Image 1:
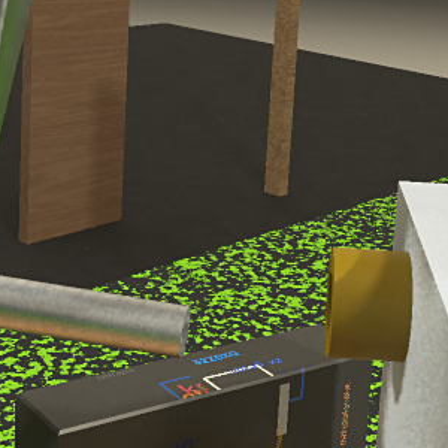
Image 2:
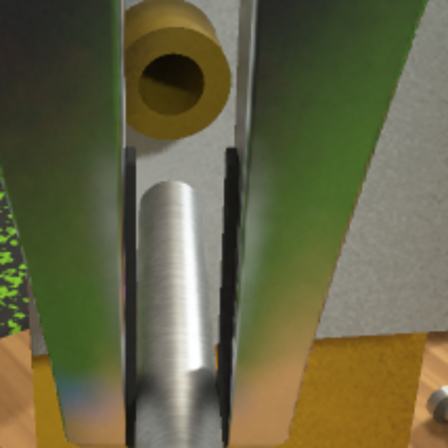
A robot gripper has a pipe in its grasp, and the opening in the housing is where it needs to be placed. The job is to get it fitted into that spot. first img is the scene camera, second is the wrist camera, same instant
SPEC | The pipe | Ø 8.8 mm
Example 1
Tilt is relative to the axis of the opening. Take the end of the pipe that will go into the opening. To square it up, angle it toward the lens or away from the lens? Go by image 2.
Toward the lens

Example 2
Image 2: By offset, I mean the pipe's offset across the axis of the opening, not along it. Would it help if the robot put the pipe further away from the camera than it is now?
No

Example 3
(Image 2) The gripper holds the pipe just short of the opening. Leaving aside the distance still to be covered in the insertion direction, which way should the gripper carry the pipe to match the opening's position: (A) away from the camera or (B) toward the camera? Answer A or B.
B

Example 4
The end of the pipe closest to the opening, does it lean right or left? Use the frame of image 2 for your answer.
It leans right.

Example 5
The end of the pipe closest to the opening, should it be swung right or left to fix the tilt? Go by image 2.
It should be swung left.

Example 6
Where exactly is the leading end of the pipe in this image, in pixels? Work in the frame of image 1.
(185, 332)

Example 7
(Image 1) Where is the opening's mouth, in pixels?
(329, 302)

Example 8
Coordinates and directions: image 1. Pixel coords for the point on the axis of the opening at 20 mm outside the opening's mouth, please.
(208, 295)

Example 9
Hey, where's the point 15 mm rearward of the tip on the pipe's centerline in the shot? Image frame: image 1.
(98, 318)

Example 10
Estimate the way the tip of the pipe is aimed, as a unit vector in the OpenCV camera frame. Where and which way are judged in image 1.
[0.99, 0.15, -0.08]

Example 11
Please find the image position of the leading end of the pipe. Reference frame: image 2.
(170, 209)

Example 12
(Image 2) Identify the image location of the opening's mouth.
(171, 85)

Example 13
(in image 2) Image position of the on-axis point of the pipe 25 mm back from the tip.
(173, 297)

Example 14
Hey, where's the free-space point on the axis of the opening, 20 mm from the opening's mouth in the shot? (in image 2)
(190, 143)

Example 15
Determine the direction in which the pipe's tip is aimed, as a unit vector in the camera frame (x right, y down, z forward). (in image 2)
[-0.01, -0.53, 0.84]

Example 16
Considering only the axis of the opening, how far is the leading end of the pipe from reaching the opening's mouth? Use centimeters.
2.4 cm

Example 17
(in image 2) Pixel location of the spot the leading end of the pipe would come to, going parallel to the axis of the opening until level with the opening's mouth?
(151, 135)

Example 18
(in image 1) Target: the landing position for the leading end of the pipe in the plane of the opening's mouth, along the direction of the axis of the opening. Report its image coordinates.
(325, 340)
